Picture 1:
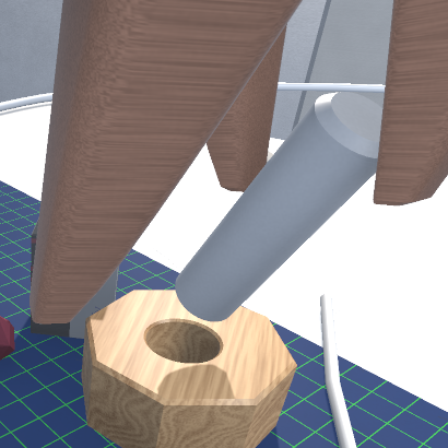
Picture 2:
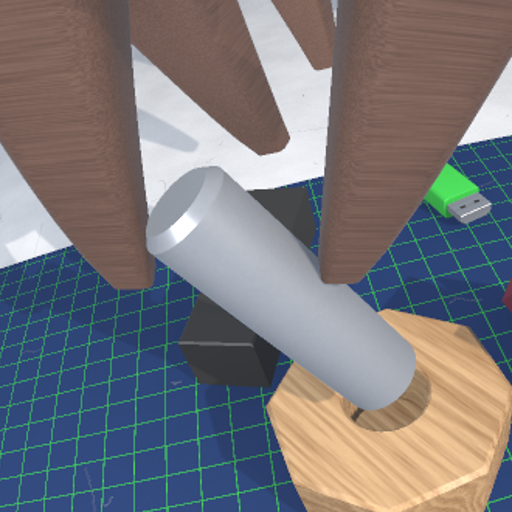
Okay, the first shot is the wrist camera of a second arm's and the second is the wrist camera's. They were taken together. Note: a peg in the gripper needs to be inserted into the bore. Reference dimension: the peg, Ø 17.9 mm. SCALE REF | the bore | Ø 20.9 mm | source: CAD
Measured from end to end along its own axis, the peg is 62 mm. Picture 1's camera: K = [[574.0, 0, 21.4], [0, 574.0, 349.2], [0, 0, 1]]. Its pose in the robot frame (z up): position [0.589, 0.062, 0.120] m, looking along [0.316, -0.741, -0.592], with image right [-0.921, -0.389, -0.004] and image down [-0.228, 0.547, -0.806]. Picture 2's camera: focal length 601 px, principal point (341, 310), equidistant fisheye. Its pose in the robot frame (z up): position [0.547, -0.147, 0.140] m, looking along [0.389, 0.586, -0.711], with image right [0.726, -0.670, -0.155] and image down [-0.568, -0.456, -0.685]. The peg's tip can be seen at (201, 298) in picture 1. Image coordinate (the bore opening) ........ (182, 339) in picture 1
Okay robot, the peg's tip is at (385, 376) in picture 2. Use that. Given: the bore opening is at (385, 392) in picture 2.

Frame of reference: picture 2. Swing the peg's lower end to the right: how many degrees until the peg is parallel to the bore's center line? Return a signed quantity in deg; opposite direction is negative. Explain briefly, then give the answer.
Lower end at (385, 376)
50 mm back along its center line: (223, 242)
If it were straight, that would be at (353, 187)
The difference has a component of 139.5 px to the left
At about 6.07 px/mm, that's 139.5 / 6.07 = 23.0 mm
Its tail end leans asin(23.0 / 50) = 27° that way, so its lower end points to the right
Final answer: -27
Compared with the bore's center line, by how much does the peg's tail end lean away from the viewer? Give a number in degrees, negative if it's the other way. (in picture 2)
-1
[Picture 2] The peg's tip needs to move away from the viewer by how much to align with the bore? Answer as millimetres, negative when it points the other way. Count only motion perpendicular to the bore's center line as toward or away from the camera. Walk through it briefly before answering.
Picture 2: lower end at (385, 376), bore at (385, 392)
Picture 1: lower end at (201, 298), bore at (182, 339)
Let g be the gap along the axis, d the offset away from picture 2's camera, and s the offset to the right in picture 2
s ≈ 0.7 mm
In picture 2 it looks 3.3 mm out along the axis: 0.59 g + 0.81 d = 3.3
In picture 1 it looks 12.3 mm out along the axis: 0.83 g - 0.42 d + 0.37 s = 12.3
Solving: g = 12.1 mm, d = -4.7 mm
Final answer: +4.7
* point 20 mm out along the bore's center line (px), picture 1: (195, 278)
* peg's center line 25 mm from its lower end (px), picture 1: (252, 240)
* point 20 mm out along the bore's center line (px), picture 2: (375, 337)
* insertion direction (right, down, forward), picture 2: [0.16, 0.69, 0.71]
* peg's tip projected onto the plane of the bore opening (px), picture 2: (390, 407)
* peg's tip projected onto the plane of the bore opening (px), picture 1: (193, 334)
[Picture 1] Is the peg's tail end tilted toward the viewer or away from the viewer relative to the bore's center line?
toward
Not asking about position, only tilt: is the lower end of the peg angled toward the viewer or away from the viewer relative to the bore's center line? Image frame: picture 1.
away
